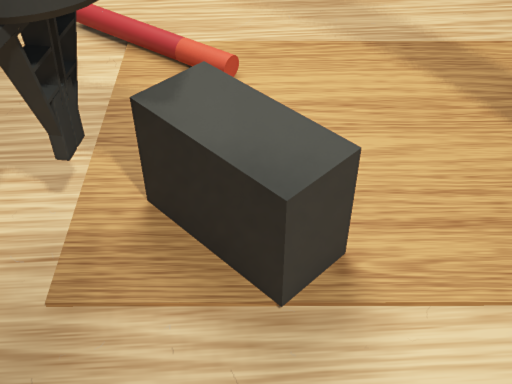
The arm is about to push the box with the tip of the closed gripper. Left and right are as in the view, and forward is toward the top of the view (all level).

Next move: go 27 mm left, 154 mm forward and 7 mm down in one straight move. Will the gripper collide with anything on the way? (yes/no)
no
